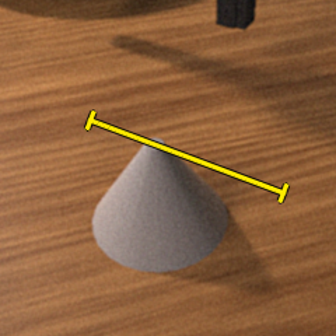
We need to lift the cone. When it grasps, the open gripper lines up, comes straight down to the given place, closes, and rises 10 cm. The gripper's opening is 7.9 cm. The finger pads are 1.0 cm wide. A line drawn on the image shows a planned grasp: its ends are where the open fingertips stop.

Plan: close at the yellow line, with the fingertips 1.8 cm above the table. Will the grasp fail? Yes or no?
Yes
